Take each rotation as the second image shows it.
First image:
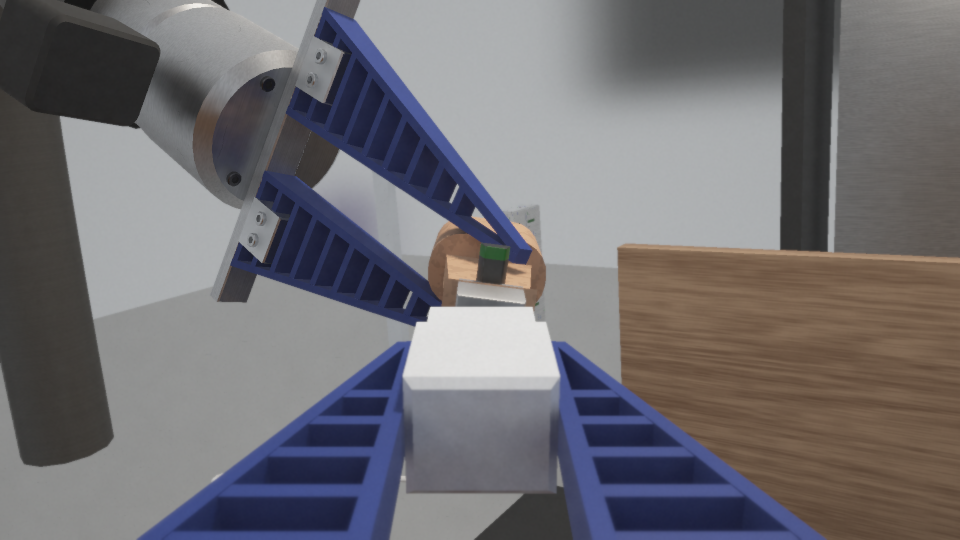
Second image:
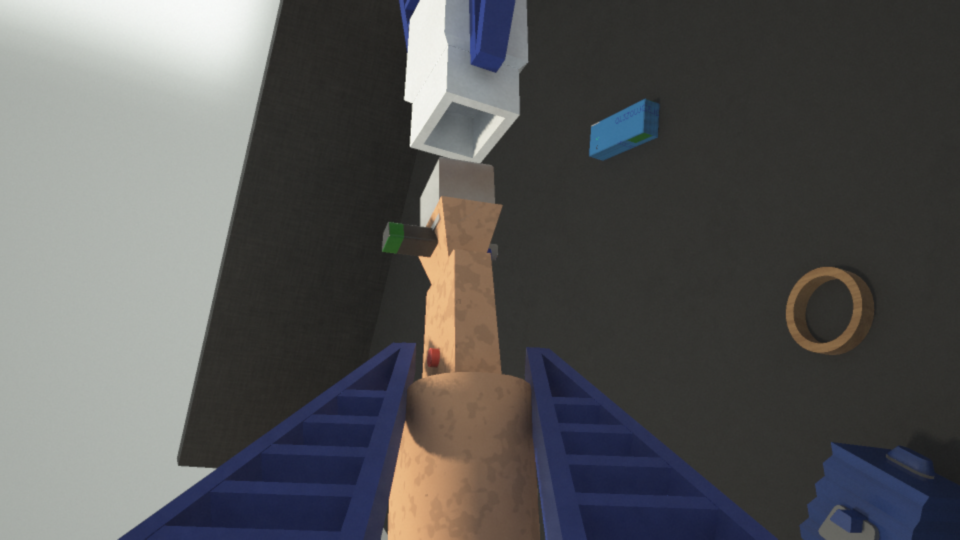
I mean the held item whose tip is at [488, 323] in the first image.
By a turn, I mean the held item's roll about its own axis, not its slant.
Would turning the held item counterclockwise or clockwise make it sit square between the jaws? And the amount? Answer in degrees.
counterclockwise, 17 degrees
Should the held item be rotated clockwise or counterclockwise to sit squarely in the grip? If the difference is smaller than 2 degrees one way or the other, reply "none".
counterclockwise
